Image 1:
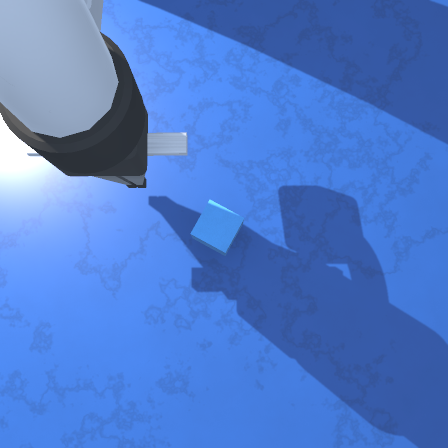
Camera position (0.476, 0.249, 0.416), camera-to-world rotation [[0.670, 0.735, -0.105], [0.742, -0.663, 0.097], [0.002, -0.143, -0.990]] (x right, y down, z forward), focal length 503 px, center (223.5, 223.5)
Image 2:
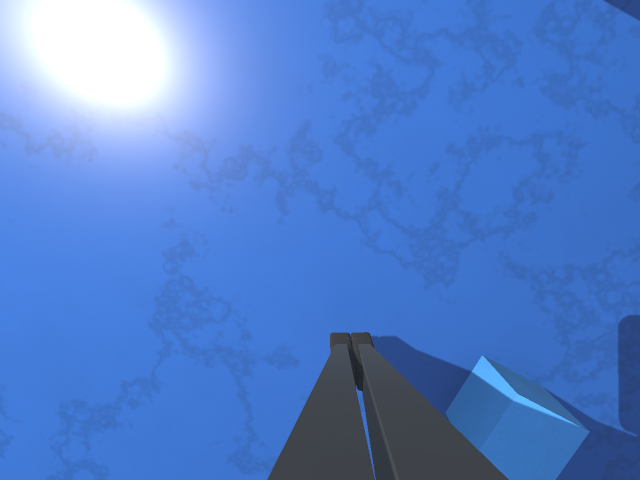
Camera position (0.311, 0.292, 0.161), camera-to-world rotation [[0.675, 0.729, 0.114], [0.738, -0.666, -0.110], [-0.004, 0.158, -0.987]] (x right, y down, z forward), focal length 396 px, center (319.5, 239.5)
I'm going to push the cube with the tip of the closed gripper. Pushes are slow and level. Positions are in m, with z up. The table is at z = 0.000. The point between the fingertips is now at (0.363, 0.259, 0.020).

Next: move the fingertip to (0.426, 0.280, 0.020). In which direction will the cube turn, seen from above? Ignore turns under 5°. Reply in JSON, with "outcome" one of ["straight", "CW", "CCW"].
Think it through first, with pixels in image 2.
The push goes from (350, 341) to (498, 420).
In image 2, it goes mostly right.
The center of mass is at (510, 421). Projected to the push's height, it's at (515, 428).
The push's line passes through the center of mass.
Pushing right, through the center of mass, slides it with almost no turn.
Answer: {"outcome": "straight"}
